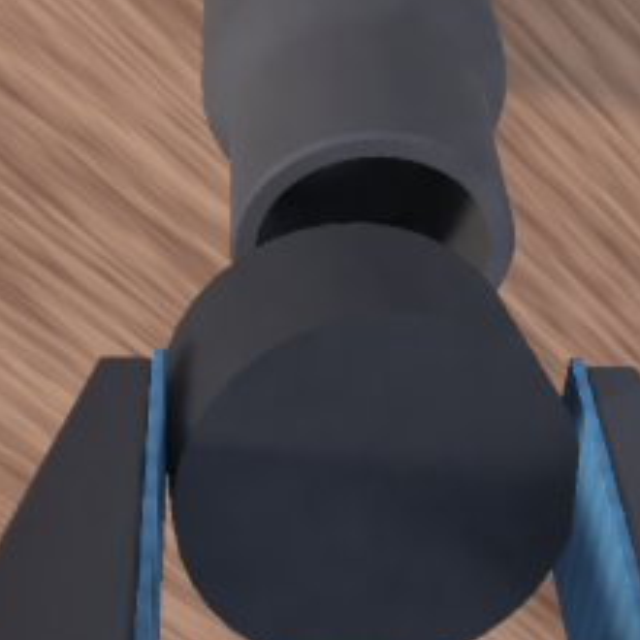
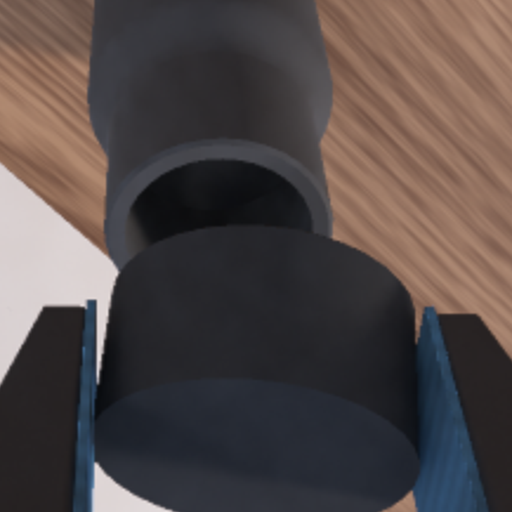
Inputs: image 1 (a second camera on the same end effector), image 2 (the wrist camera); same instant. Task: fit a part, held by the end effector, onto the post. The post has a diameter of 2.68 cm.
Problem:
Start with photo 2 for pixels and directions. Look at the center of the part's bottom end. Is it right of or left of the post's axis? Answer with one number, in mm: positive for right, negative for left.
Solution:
4.0
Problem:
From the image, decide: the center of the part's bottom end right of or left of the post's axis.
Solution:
right
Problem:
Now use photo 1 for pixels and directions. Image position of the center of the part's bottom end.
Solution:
[340, 390]
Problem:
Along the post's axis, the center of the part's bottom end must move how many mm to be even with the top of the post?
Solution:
15.7 mm
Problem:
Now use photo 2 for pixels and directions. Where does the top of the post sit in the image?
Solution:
[218, 234]
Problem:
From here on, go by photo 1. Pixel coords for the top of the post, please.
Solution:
[372, 251]
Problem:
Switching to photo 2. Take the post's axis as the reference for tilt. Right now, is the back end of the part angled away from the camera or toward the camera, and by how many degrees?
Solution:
Away from the camera, 14 degrees
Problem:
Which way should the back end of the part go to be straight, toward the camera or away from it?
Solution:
Toward the camera, by 14°.
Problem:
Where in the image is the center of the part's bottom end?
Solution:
[261, 312]
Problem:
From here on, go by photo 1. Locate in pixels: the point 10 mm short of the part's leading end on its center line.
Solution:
[362, 451]
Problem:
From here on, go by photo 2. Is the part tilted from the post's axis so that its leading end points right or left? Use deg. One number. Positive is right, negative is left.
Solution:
8
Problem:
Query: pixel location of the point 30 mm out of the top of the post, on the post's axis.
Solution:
[231, 433]
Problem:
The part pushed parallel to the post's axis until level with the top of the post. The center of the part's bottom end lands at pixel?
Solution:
[251, 217]
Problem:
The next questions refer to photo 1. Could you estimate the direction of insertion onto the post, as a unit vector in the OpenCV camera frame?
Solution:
[0.02, -0.56, 0.83]
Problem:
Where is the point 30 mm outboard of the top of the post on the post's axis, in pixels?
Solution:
[400, 495]
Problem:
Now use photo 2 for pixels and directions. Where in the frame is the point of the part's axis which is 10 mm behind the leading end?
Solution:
[255, 397]
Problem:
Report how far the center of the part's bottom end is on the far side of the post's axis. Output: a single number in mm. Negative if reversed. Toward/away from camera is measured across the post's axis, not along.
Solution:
-2.2
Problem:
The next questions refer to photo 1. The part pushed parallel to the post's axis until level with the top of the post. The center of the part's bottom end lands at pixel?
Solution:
[331, 272]
